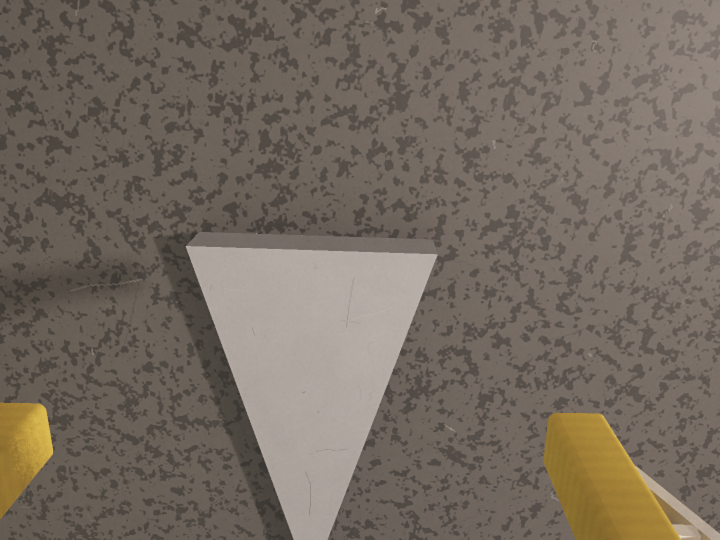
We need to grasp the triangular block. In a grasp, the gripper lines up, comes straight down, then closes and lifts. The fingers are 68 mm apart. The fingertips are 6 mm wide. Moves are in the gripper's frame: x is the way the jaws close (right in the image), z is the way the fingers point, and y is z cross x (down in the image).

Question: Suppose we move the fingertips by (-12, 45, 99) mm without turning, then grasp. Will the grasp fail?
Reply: No.

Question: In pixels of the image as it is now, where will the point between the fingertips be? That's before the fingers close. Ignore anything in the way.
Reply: (299, 376)
